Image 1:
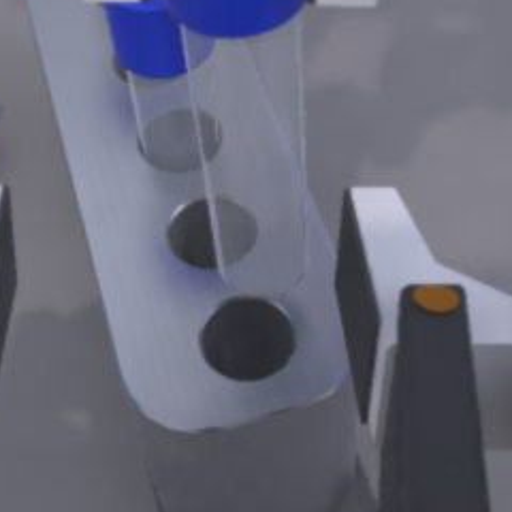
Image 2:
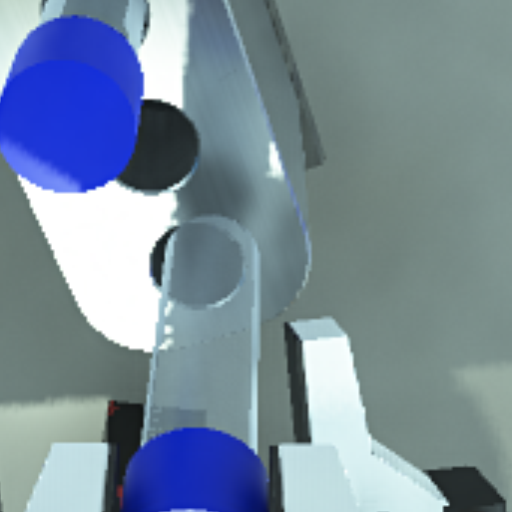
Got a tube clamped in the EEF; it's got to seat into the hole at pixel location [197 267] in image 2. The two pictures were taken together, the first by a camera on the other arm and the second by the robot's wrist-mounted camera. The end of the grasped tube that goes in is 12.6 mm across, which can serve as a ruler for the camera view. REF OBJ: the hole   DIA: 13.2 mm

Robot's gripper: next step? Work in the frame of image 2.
Shift the tube 2.0 mm left and 7.0 mm away from the camera. Then guide it straight in.
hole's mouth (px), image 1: [247, 337]
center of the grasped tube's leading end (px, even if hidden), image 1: [263, 262]
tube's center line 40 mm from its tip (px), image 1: [244, 63]
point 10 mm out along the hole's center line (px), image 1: [243, 301]
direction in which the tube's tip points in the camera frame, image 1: [0.11, 0.60, 0.79]
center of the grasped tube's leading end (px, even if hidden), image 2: [212, 254]
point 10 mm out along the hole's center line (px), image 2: [195, 302]
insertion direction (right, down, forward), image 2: [0.02, -0.59, 0.81]
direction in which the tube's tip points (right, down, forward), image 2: [0.03, -0.58, 0.81]
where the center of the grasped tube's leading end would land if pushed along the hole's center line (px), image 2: [213, 223]
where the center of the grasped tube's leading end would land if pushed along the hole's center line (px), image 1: [265, 295]
